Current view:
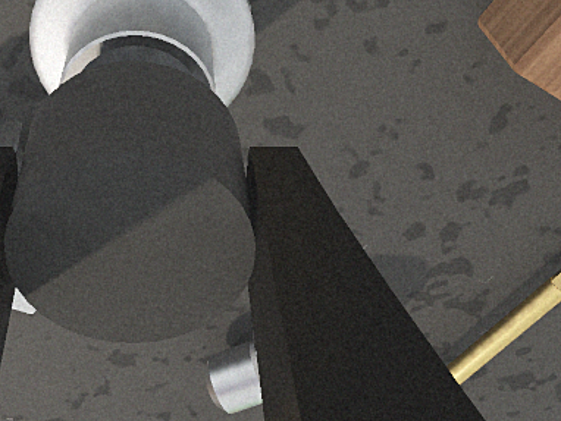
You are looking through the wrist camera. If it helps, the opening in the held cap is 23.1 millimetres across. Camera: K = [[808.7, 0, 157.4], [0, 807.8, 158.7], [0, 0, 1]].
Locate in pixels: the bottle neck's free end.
(136, 106)
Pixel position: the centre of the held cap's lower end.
(134, 154)
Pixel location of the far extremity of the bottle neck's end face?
(130, 169)
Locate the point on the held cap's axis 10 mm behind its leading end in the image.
(132, 201)
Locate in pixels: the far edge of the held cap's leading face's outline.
(127, 235)
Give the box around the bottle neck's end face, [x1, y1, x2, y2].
[59, 35, 212, 169]
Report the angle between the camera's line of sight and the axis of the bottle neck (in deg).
29
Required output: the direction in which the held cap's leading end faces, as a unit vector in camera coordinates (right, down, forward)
[0.00, -0.57, 0.82]
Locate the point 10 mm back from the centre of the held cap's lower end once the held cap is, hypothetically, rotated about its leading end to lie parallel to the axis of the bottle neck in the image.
(130, 199)
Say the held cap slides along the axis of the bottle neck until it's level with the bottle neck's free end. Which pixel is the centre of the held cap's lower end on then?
(137, 116)
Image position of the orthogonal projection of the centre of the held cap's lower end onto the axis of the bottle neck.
(133, 143)
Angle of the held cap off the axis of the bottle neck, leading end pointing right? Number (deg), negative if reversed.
-1
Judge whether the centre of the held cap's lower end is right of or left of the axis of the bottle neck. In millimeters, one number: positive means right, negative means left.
0.3
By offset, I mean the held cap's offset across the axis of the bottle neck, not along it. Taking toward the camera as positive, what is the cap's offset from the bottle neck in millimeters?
-1.7 mm
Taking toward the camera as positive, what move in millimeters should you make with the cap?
1.7 mm
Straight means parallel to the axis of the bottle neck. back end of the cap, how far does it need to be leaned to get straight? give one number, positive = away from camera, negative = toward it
-2°
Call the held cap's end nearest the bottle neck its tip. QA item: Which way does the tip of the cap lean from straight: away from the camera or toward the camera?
The tip leans 2° toward the camera.
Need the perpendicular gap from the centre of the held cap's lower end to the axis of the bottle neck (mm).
1.7
